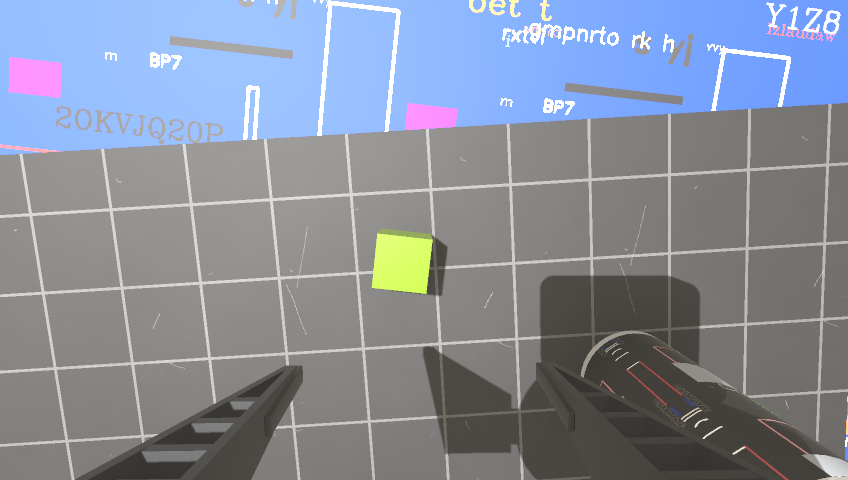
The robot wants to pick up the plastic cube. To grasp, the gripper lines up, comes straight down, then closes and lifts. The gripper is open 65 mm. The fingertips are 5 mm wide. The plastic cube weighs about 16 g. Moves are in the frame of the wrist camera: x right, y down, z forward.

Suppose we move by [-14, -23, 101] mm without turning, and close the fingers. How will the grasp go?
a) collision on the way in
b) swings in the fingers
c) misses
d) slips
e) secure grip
e

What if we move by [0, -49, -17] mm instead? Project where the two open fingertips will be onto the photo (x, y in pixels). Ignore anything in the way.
[285, 189] and [552, 187]

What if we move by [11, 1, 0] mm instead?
[341, 377] and [574, 374]

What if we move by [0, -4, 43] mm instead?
[332, 328] and [508, 326]
